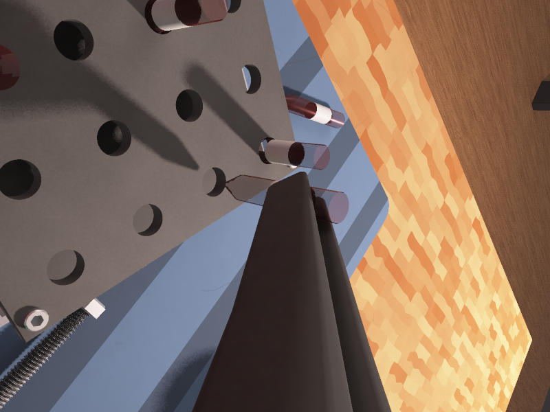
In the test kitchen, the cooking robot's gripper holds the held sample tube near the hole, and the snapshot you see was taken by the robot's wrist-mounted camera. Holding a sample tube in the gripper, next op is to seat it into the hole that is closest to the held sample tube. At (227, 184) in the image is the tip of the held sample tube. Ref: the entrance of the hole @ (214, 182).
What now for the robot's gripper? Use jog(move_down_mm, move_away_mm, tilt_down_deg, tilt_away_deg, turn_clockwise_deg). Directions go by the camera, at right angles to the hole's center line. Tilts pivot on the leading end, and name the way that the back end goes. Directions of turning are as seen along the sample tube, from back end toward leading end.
jog(0.1, -0.6, 0, 0, 0)

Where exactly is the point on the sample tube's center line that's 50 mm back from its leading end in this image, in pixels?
(331, 206)

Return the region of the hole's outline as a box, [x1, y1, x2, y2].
[202, 167, 226, 196]

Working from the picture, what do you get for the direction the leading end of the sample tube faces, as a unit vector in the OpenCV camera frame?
[-0.70, -0.17, 0.70]

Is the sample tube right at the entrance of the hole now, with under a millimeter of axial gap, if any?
no

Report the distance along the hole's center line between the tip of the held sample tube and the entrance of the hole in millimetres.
7.0 mm

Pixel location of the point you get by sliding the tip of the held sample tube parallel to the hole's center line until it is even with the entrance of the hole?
(215, 182)
